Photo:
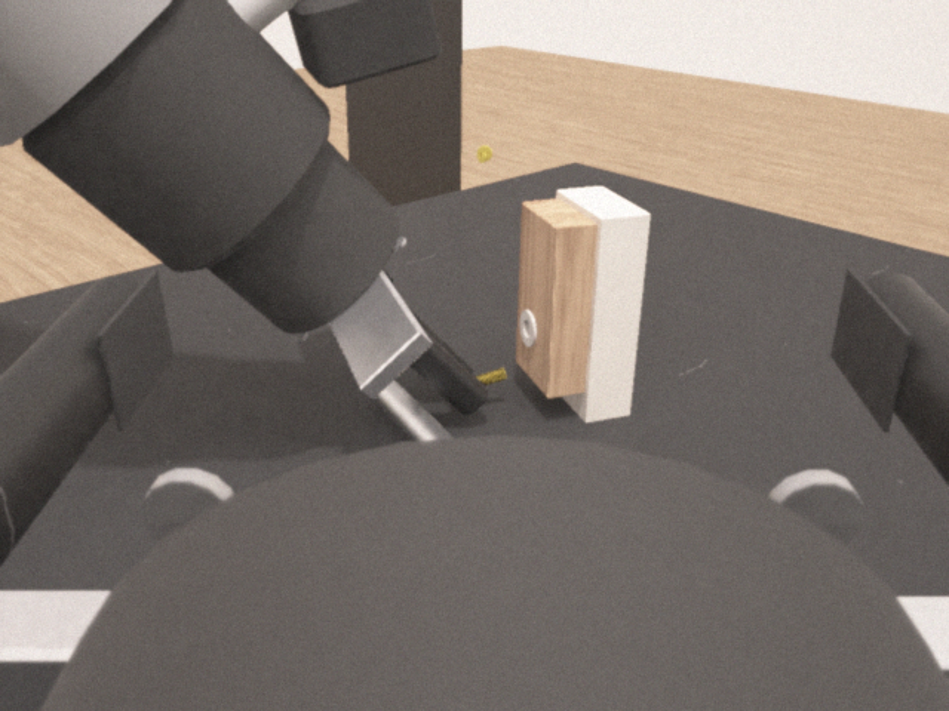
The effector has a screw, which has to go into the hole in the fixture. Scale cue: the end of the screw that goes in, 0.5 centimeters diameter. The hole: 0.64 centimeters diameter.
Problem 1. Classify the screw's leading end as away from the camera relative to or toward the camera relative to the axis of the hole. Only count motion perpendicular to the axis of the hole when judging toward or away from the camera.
Away

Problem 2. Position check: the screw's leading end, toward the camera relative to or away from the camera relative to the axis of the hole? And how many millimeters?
Away, 10 mm

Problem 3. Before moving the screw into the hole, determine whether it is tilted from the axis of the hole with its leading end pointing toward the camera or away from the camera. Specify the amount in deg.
Unclear from this view: probably between 8 degrees toward and 20 degrees away. I'd look again from closer, or from another side.

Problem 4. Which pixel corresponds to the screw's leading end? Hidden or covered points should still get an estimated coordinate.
(504, 373)

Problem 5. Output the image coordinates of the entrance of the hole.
(526, 328)

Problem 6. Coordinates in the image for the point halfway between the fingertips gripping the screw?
(467, 389)

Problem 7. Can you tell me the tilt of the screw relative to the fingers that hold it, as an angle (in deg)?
58 degrees

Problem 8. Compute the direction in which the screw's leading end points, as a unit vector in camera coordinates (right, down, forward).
[0.93, -0.28, 0.25]

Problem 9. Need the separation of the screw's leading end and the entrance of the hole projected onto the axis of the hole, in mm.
8 mm

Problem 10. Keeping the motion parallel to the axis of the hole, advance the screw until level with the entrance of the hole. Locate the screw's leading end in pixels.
(523, 370)

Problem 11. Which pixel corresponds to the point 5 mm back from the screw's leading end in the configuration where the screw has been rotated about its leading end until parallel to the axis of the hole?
(491, 375)
